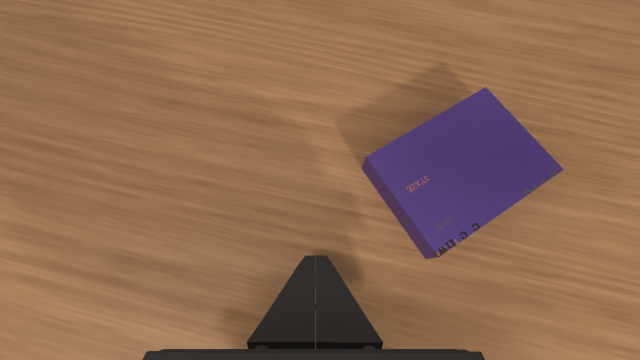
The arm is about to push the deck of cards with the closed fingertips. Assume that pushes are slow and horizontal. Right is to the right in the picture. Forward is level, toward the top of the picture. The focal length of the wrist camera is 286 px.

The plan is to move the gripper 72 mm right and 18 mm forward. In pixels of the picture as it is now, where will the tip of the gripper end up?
[452, 223]

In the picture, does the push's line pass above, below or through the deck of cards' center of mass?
Below it

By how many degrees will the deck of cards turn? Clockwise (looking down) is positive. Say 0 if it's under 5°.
-20
